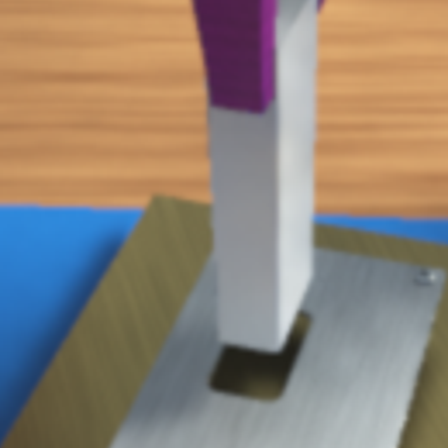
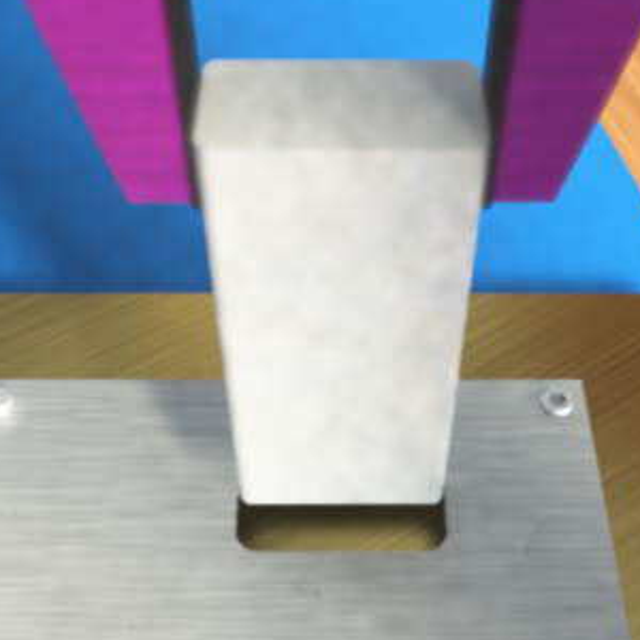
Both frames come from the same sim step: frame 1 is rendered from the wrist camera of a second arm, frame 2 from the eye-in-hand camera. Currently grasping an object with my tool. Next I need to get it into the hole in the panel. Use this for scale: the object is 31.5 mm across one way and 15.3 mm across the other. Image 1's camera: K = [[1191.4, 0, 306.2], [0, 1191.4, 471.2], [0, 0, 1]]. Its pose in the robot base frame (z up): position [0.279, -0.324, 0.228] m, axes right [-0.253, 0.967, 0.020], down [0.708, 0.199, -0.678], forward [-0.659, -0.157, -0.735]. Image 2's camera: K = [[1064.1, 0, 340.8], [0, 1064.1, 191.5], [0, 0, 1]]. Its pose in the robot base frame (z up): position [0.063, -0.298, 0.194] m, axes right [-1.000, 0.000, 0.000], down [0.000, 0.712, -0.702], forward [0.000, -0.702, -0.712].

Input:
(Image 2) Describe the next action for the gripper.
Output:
It's lined up and straight, so slide it straight in.
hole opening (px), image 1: (261, 349)
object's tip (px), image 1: (266, 305)
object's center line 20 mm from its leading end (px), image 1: (265, 237)
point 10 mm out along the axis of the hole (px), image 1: (260, 319)
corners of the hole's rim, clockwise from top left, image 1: (244, 299), (315, 313), (279, 404), (202, 389)
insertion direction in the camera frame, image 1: [-0.02, 0.68, 0.74]
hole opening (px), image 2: (341, 497)
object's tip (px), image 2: (341, 460)
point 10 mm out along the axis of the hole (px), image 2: (341, 467)
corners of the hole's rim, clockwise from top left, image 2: (240, 447), (441, 447), (449, 551), (233, 551)
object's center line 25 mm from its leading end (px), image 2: (341, 368)
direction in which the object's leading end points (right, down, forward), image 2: [0.00, 0.70, 0.71]
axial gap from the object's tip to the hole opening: 15 mm
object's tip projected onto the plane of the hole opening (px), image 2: (341, 505)
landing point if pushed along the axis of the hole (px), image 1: (266, 351)
